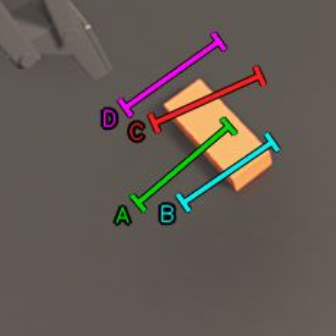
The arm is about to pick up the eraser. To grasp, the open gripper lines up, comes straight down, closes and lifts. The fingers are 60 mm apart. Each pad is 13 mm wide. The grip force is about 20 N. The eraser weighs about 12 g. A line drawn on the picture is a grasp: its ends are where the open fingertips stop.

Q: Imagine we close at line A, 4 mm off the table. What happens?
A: A finger hits the eraser on the way in.
